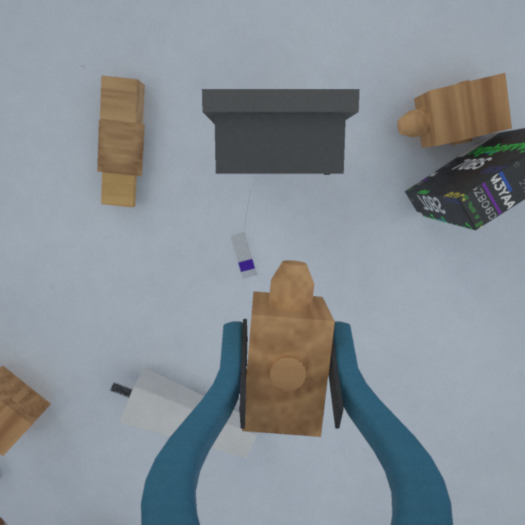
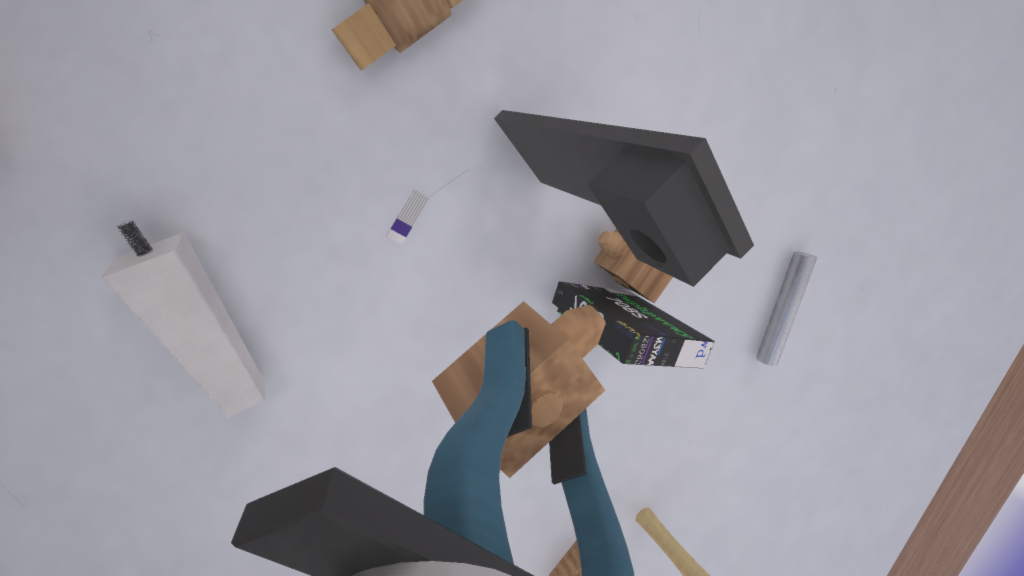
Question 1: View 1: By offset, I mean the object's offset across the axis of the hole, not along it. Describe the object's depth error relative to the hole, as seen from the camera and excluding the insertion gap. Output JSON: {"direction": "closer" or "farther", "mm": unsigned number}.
{"direction": "closer", "mm": 5}

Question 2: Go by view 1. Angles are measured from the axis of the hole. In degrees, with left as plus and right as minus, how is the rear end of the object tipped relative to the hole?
+5°

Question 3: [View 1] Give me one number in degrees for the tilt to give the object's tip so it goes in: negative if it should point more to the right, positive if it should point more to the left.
+5°

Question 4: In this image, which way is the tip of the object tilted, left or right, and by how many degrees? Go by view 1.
Right, 5 degrees
